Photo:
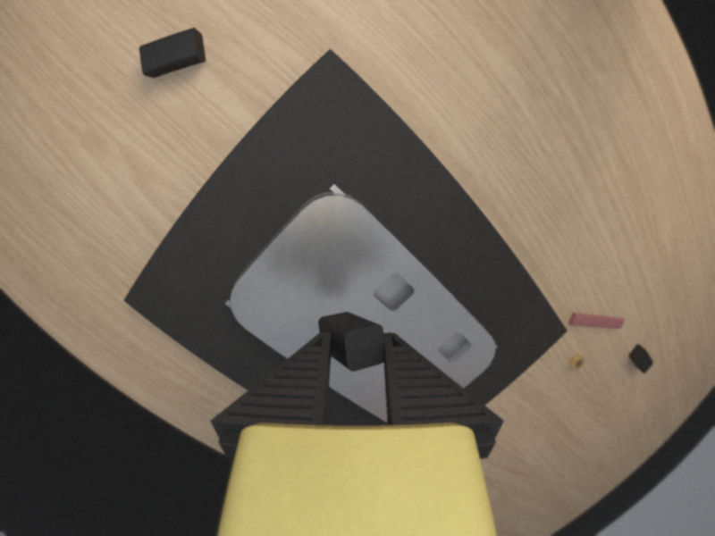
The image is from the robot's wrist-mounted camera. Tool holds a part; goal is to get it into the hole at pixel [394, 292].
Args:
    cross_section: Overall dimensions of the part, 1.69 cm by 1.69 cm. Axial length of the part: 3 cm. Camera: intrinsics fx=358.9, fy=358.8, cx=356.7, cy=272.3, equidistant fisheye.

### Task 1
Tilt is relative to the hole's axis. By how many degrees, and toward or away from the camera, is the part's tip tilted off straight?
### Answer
11 degrees, away from the camera.

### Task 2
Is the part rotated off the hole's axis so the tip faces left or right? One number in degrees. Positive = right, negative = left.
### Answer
-22

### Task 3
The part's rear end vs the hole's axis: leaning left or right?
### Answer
Right

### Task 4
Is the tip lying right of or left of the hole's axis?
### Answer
Left

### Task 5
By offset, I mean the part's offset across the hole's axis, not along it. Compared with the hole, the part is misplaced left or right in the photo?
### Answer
Left
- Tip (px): (336,331)
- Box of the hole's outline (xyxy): [371, 270, 416, 312]
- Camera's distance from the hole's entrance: 19.2 cm
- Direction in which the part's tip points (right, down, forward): [-0.43, -0.07, 0.90]
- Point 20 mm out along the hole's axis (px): (403,310)
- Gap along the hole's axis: 26.0 mm
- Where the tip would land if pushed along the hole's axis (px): (332,305)
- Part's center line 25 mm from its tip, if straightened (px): (341,363)
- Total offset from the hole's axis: 33.4 mm
